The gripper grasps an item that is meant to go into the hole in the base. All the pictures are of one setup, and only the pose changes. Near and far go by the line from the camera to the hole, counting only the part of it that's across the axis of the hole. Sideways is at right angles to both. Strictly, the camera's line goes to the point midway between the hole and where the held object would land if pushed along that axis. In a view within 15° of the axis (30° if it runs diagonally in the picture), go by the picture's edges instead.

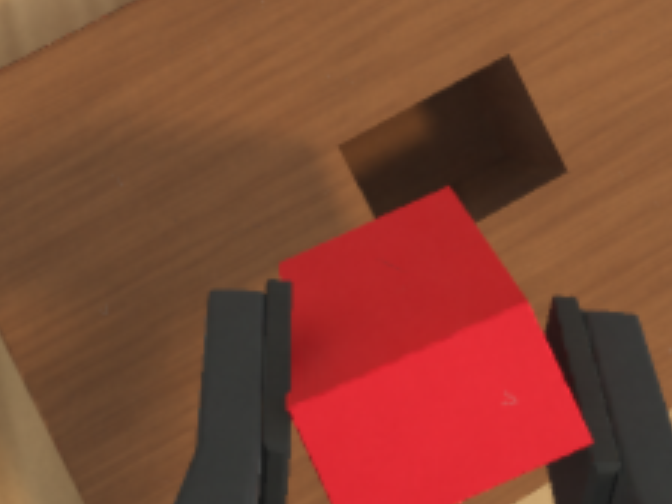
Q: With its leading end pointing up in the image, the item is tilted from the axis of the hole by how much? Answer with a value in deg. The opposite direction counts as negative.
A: 9
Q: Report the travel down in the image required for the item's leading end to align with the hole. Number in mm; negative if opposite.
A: -15.0
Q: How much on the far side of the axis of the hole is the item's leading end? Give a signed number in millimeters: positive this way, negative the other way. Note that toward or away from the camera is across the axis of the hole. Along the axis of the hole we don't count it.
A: -8.1
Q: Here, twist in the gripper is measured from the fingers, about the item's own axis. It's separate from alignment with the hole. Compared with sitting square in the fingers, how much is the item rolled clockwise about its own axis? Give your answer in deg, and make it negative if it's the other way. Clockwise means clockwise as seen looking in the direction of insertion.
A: -28
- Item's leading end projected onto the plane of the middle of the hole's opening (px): (345, 245)
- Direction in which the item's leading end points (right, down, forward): [0.03, -0.01, 1.00]

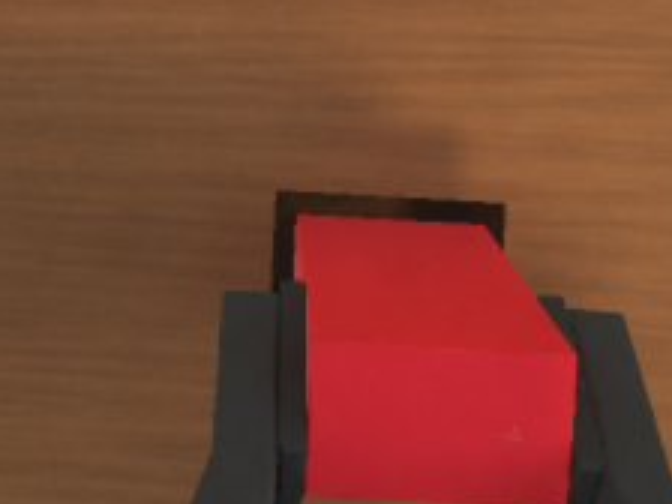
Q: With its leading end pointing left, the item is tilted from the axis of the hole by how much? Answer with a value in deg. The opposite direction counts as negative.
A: 0
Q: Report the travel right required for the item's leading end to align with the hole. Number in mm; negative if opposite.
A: 0.0
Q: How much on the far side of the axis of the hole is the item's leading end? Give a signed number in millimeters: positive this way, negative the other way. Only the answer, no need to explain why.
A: 0.0
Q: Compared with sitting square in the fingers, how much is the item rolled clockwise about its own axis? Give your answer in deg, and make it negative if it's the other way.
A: 0
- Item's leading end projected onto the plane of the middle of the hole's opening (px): (386, 273)
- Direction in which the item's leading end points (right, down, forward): [0.03, -0.01, 1.00]

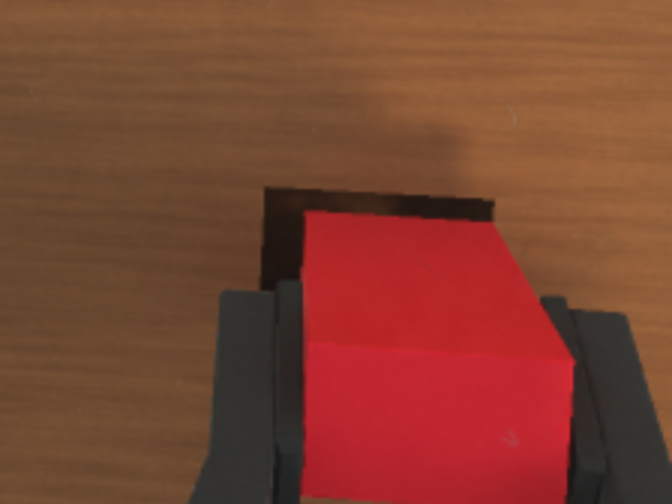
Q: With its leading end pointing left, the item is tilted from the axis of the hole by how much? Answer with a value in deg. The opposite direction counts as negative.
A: -2
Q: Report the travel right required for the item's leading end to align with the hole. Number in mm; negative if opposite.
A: -2.0
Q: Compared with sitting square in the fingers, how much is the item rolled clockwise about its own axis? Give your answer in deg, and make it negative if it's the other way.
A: 0
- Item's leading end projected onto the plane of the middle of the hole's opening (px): (394, 269)
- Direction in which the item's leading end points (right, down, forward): [0.06, -0.03, 1.00]

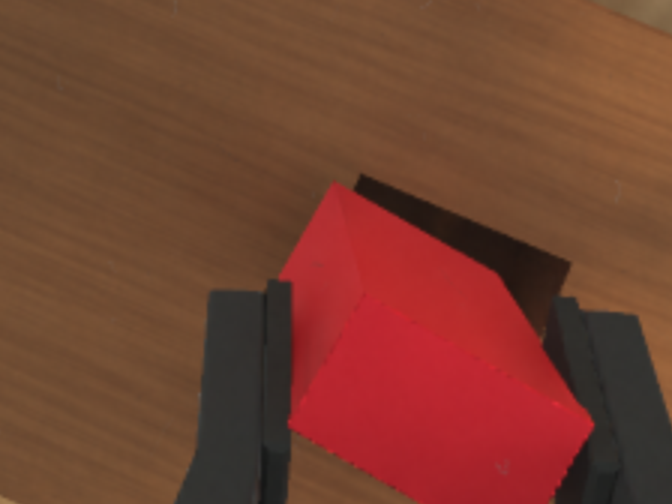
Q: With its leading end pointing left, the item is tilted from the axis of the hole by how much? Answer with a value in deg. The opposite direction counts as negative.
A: 2
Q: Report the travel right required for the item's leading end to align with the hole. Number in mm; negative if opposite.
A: 4.6
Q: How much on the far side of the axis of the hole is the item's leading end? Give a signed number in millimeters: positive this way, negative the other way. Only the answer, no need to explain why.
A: -3.5
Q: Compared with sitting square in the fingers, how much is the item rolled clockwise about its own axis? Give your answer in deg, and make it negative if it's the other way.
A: 27
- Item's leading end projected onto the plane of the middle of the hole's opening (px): (386, 268)
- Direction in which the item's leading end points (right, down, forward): [0.03, -0.01, 1.00]

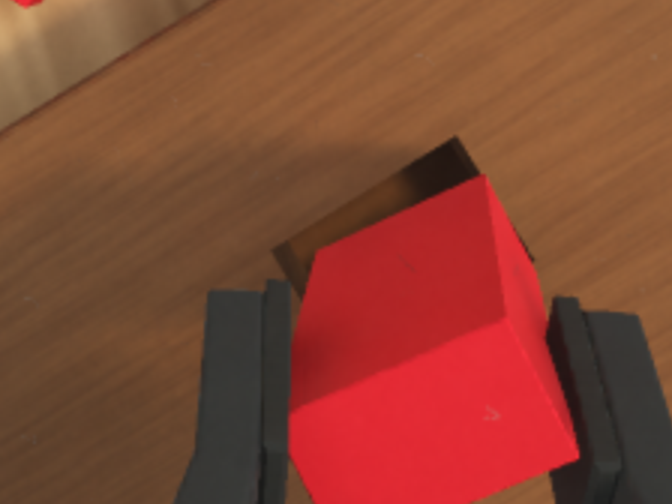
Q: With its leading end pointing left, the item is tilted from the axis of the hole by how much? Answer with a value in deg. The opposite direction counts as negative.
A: -8
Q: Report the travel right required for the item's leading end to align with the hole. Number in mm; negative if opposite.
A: -1.6
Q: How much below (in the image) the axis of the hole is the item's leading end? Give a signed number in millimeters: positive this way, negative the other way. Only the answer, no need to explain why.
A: -1.1
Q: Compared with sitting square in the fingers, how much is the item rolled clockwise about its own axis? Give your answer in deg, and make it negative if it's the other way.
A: -31
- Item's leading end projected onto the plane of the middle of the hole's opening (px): (416, 245)
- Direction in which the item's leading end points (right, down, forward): [0.16, -0.07, 0.99]

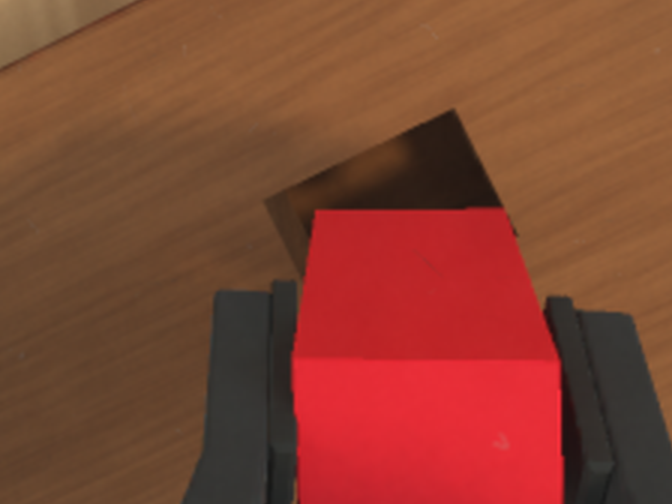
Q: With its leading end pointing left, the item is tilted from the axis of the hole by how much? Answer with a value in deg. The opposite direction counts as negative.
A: -3
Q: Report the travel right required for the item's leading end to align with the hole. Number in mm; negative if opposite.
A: -1.1
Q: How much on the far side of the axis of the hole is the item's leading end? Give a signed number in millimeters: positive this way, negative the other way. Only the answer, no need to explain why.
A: 2.2
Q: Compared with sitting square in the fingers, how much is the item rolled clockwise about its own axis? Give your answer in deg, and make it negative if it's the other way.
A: -5
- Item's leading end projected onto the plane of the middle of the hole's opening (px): (403, 234)
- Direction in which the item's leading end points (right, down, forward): [0.11, -0.06, 0.99]

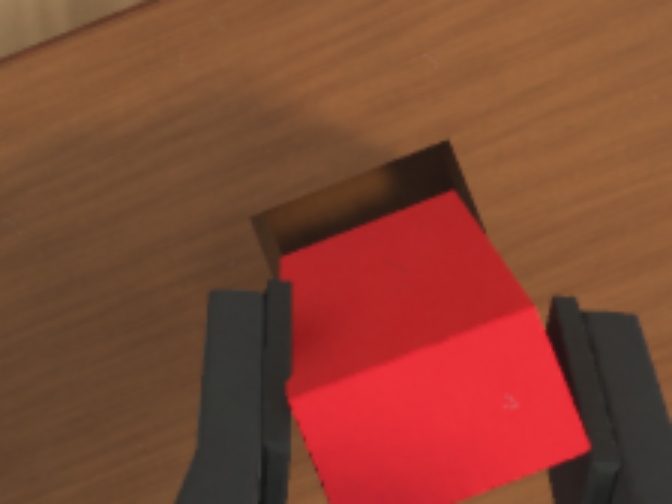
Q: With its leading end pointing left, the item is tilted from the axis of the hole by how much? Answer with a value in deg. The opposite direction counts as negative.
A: 0
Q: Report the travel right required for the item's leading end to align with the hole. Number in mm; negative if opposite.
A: -0.2
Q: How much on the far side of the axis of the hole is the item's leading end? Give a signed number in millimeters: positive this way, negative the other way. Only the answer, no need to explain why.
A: 0.7
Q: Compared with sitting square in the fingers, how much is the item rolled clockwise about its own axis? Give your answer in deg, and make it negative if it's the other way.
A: -25
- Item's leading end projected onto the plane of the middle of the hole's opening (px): (378, 250)
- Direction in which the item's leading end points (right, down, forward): [0.03, -0.01, 1.00]
